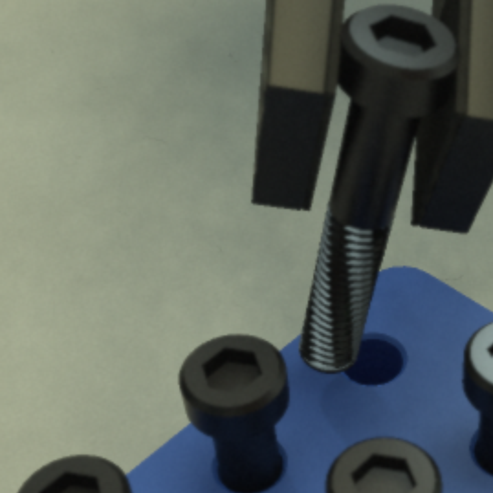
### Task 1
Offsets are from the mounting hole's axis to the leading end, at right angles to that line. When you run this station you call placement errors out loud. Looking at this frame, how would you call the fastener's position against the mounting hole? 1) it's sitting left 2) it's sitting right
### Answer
1
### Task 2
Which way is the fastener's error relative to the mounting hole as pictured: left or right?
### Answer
Left
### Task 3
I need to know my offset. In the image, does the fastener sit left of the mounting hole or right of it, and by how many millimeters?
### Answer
Left of it, 6.0 mm
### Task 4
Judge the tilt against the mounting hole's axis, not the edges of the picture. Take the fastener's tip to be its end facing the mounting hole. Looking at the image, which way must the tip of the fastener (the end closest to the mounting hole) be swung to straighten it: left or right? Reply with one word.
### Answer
right
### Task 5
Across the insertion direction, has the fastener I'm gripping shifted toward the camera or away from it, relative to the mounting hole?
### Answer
It has shifted toward the camera.
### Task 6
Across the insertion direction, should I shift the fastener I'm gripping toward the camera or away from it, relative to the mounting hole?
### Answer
I should shift it away from the camera.
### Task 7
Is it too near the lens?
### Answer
Yes
